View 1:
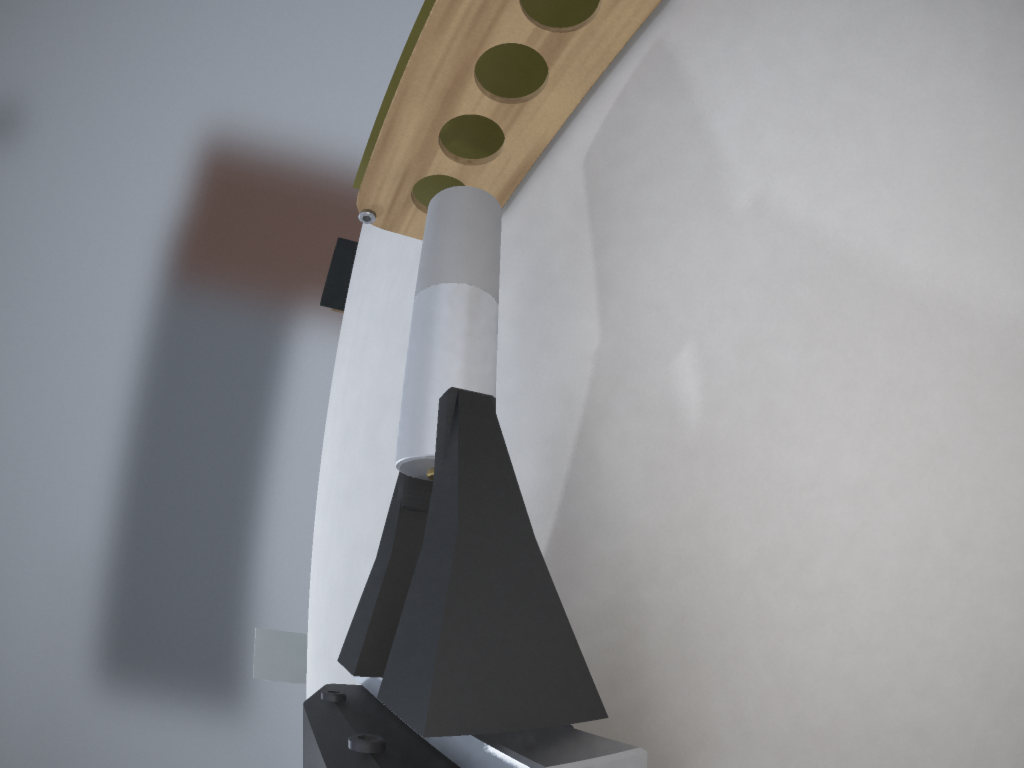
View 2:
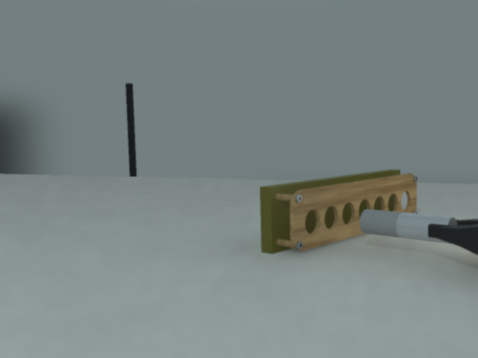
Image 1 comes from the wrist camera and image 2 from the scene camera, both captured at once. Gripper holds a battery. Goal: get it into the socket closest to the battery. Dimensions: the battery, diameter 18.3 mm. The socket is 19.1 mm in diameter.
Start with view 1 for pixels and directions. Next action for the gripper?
It's lined up and straight, so guide it straight in.
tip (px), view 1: [464, 211]
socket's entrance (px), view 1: [471, 140]
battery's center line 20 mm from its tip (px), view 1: [458, 274]
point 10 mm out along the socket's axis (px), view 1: [469, 162]
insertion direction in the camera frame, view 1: [0.01, -0.91, 0.41]
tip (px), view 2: [365, 221]
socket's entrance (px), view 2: [331, 217]
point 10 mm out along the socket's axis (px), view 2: [342, 218]
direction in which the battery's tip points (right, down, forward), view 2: [-0.71, -0.04, 0.70]
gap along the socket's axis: 3.0 cm
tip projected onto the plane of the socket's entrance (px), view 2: [331, 217]
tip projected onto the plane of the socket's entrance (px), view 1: [472, 140]

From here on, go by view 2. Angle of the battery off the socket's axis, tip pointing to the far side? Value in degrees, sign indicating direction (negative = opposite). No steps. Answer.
0
